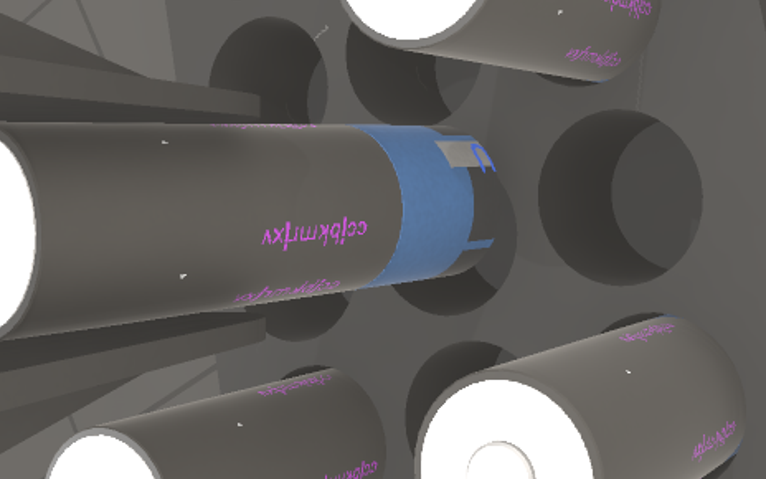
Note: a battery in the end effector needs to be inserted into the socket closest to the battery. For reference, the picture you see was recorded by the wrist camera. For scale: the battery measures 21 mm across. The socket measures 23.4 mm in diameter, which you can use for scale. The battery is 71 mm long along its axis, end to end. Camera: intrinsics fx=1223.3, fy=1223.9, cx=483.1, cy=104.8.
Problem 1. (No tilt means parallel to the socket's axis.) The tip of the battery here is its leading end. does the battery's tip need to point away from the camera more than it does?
yes
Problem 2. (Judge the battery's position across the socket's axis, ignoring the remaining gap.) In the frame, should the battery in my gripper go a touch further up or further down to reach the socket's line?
down
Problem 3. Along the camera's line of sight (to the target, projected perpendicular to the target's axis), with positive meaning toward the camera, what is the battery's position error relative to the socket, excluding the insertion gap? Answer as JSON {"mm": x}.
{"mm": 2}
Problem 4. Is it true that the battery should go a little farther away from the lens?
Yes
